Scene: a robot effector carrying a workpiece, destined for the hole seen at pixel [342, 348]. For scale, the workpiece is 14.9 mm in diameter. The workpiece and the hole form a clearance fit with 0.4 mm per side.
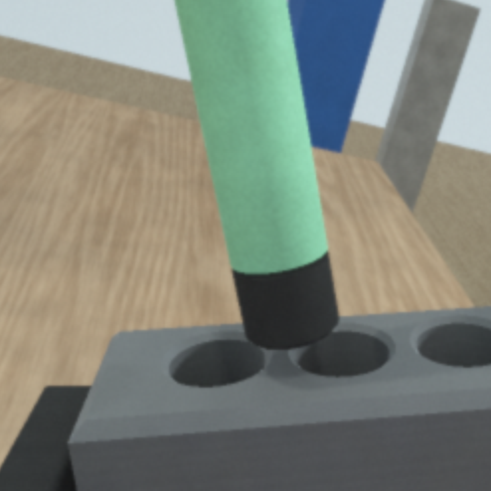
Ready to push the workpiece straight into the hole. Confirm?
No. Tilt the workpiece's back end 6.9 degrees right and 3.8 degrees towards the camera, pivoting on its leading end. Shift the workpiece 7.7 mm right and 4.4 mm away from the camera. Then push it straight in.
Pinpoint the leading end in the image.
(293, 331)
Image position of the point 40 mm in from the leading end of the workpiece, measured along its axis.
(244, 73)
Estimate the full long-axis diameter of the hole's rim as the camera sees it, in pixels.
95 px
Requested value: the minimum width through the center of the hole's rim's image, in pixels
47 px
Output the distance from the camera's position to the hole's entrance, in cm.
12.6 cm
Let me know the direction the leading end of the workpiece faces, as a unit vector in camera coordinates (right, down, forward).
[0.14, 0.94, 0.31]
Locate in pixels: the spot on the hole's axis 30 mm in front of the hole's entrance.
(336, 174)
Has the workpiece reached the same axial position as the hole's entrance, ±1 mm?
no
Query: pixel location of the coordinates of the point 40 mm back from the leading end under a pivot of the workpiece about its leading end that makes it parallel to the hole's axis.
(278, 72)
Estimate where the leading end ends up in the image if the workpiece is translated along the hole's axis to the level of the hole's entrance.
(295, 364)
